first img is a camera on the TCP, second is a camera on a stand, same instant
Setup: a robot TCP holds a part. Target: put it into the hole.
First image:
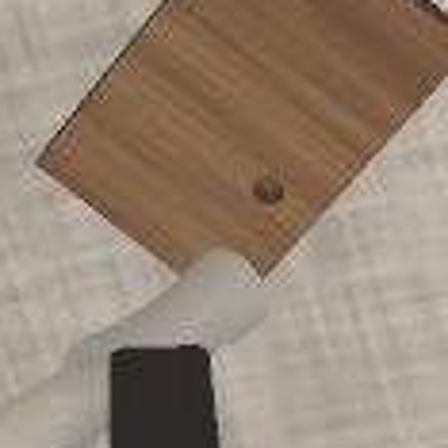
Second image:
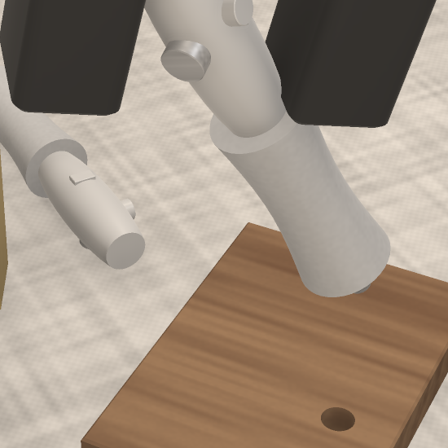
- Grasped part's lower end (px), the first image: [252, 274]
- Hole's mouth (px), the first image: [268, 191]
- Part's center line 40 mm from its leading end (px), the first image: [51, 423]
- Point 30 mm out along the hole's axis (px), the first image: [247, 283]
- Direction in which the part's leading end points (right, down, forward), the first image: [0.62, -0.29, 0.73]
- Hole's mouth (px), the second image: [337, 419]
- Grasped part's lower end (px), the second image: [359, 284]
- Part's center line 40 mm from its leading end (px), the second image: [224, 57]
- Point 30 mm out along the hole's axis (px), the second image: [360, 240]
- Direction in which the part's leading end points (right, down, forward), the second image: [0.49, 0.58, 0.65]
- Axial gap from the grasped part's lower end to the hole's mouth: 24 mm
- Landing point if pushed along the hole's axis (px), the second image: [341, 426]
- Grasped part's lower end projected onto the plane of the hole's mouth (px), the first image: [268, 200]
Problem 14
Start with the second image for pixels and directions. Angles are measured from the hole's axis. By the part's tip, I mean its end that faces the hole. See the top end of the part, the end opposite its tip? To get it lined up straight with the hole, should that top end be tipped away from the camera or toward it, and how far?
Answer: Away from the camera, 14 degrees.
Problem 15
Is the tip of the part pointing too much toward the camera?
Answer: No
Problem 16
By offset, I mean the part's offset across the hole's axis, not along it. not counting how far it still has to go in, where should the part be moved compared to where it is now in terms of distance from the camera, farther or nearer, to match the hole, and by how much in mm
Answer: farther, 1 mm
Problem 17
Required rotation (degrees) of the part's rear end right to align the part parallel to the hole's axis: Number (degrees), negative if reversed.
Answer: 25
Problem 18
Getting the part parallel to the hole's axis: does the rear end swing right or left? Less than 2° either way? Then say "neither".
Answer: Right
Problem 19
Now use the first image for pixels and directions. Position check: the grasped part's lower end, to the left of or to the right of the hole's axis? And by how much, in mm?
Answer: 0 mm
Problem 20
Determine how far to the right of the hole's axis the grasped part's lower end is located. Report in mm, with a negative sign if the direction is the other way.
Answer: 0
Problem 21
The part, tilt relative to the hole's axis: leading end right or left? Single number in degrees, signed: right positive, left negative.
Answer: 27
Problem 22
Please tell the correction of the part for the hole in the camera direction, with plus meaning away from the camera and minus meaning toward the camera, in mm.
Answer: -1 mm
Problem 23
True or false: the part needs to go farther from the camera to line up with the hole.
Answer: False
